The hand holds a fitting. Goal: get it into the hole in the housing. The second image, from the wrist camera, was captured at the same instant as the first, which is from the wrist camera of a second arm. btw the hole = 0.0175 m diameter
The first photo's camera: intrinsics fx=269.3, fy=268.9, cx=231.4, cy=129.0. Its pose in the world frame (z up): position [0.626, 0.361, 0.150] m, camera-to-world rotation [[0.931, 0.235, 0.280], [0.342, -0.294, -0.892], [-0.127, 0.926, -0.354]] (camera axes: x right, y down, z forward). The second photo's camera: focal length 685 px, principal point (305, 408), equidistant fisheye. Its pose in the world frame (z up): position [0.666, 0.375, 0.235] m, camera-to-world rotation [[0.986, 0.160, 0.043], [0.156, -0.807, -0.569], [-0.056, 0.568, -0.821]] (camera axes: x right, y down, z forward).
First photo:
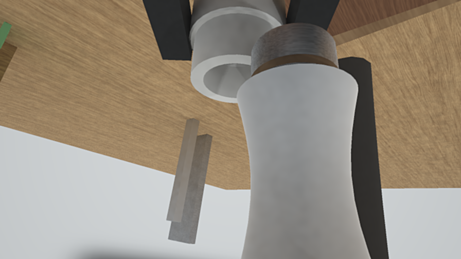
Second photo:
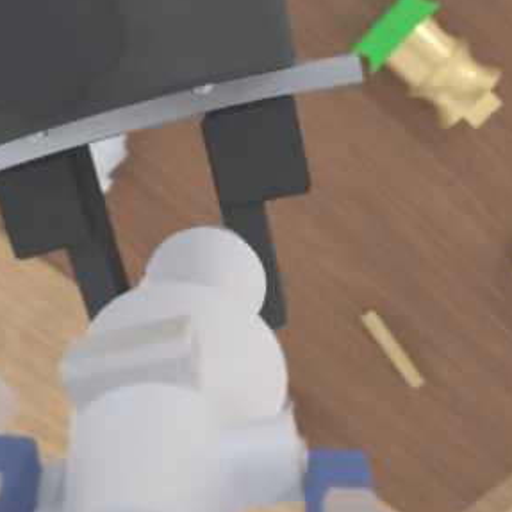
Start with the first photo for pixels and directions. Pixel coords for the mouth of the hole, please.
(236, 82)
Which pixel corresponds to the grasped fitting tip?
(291, 51)
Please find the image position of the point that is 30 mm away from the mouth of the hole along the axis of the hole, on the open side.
(231, 199)
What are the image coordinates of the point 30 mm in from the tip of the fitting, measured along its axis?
(300, 203)
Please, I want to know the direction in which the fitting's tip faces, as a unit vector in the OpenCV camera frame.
[0.04, -0.93, 0.37]
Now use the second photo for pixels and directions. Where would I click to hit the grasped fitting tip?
(210, 264)
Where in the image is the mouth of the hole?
(180, 342)
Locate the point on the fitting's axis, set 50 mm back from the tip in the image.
(175, 402)
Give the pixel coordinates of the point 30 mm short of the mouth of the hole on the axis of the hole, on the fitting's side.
(159, 425)
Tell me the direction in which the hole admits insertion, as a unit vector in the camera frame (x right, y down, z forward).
[-0.03, -0.55, 0.83]
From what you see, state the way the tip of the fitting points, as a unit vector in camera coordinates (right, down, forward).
[-0.03, -0.54, 0.84]
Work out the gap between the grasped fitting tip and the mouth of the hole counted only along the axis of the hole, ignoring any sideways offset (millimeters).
2.1 mm
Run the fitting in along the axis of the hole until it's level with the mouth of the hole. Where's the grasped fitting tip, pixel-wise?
(211, 260)
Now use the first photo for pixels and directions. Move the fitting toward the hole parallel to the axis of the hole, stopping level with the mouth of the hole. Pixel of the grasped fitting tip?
(291, 43)
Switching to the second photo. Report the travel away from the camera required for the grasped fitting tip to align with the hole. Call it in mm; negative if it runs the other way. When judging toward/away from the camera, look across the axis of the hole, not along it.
19.7
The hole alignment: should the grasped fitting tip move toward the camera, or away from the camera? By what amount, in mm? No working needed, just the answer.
away, 19.7 mm
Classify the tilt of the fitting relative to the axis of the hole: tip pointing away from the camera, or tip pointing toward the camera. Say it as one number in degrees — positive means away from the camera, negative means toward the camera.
0.9
